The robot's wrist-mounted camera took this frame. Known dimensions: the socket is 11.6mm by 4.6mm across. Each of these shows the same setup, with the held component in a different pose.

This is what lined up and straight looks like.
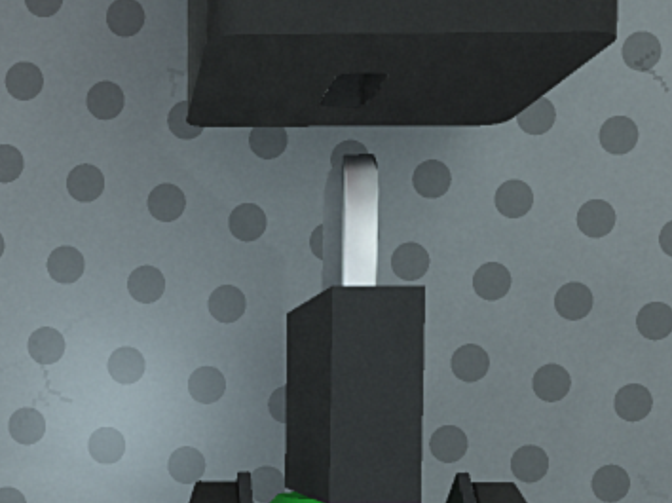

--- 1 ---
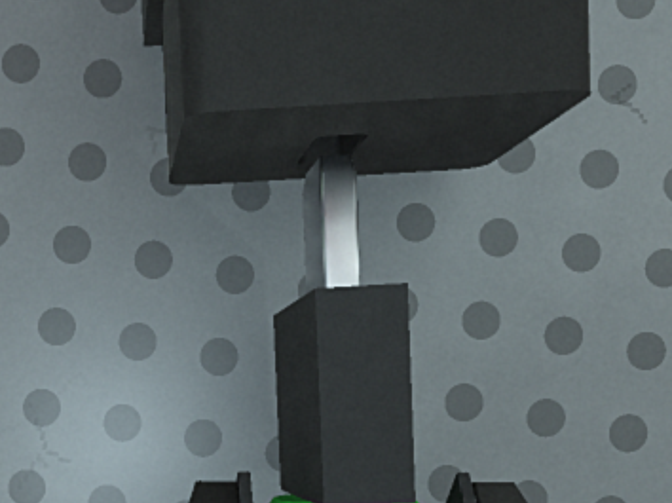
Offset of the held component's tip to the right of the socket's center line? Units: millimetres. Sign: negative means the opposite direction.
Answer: -0.4
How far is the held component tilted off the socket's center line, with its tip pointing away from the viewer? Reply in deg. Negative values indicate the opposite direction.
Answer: 0.0
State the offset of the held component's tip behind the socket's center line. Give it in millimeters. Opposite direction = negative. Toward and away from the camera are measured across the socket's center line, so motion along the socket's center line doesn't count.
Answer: -0.4
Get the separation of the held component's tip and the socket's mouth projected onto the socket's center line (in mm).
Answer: 1.5 mm

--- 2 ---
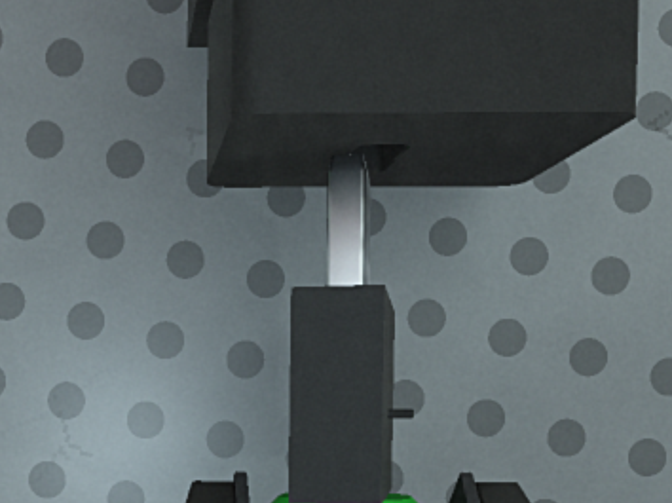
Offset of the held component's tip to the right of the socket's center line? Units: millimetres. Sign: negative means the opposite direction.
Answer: -2.0
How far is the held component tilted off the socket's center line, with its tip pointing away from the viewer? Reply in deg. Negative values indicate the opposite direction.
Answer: -0.2
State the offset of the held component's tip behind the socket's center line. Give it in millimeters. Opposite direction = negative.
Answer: -1.6
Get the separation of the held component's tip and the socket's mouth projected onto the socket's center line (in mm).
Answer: 0.7 mm

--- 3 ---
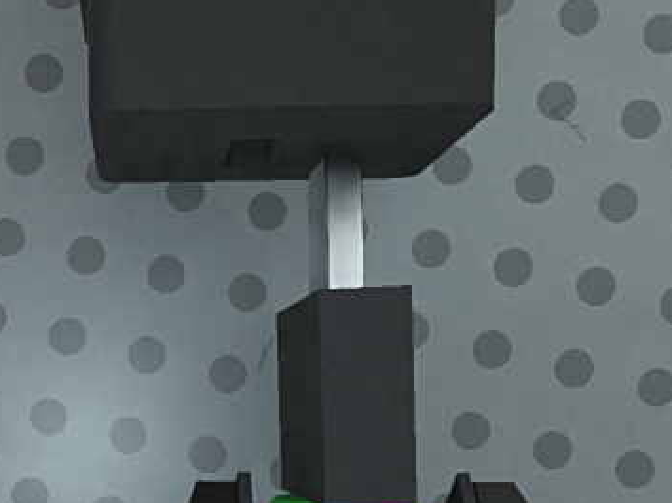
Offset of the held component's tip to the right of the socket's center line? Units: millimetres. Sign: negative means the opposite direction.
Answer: 7.8
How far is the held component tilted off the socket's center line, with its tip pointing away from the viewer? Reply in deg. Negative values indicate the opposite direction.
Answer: -0.7
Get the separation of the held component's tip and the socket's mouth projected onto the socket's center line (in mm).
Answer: 1.3 mm

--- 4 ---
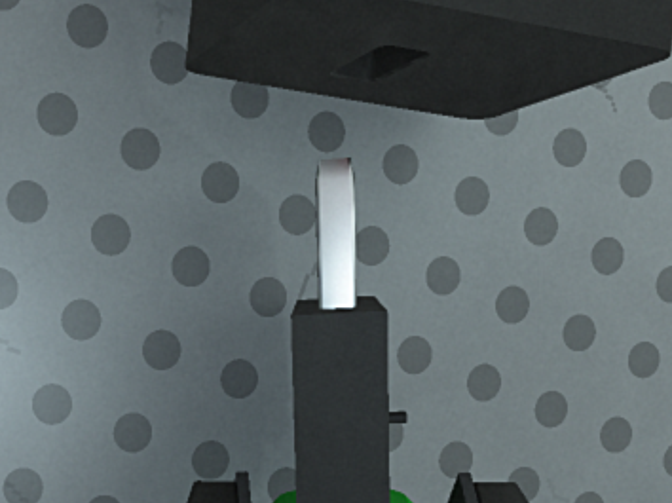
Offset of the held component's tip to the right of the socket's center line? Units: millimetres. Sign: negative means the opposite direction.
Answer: -2.9
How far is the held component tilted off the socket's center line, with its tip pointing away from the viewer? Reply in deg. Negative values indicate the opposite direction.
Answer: -7.5
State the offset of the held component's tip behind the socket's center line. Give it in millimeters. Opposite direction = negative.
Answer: -1.1
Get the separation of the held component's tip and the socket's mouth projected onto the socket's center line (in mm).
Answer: 9.2 mm
